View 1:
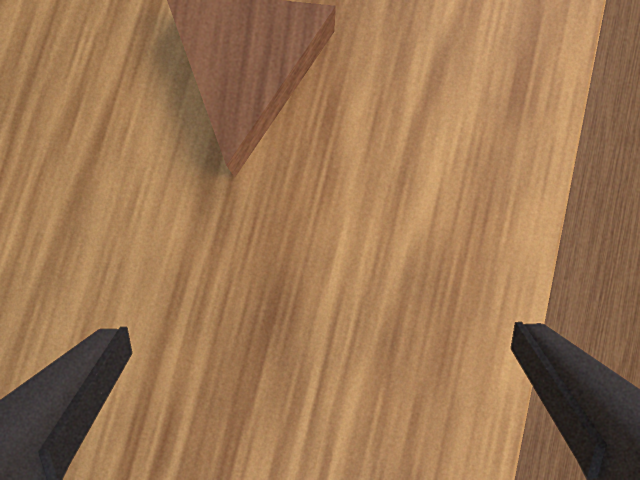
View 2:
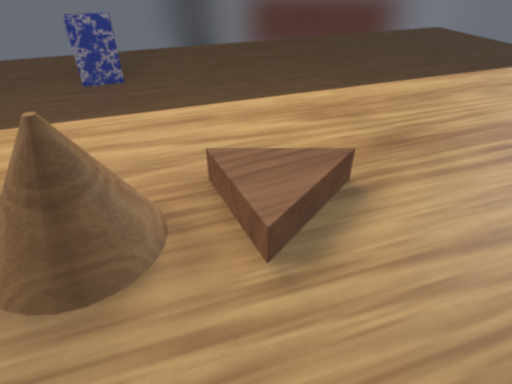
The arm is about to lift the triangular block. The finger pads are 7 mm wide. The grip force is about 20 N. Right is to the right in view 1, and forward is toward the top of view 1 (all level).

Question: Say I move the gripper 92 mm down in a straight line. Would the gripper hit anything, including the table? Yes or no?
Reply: No
